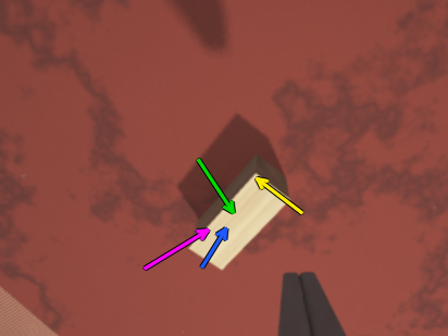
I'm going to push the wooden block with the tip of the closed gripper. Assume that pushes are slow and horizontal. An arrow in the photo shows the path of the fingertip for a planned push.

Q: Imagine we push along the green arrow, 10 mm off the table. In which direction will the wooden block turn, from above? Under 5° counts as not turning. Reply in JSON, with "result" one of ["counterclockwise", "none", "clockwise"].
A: {"result": "counterclockwise"}
